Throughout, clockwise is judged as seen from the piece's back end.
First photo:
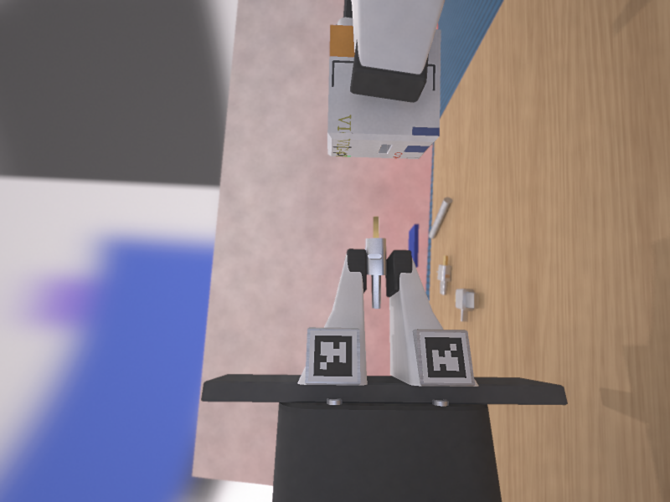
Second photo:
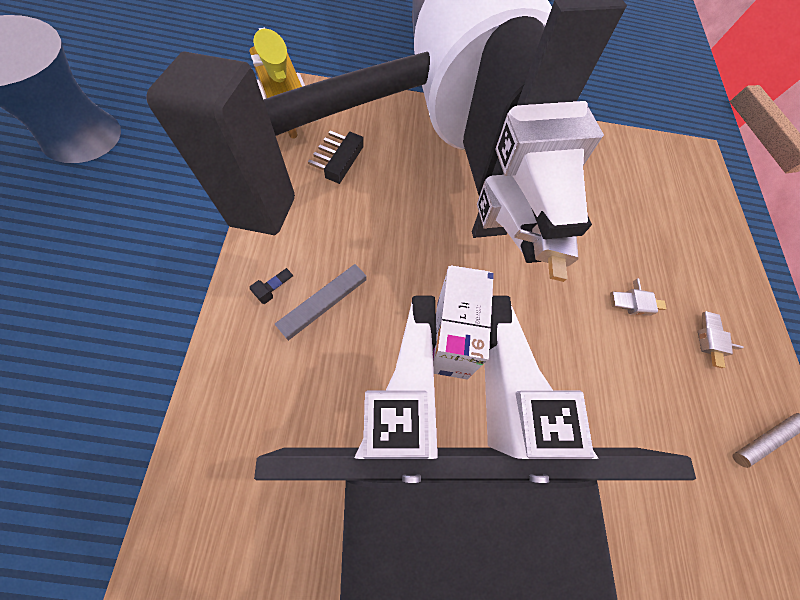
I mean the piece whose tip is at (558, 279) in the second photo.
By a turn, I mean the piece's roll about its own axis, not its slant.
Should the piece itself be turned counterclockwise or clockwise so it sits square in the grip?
Clockwise
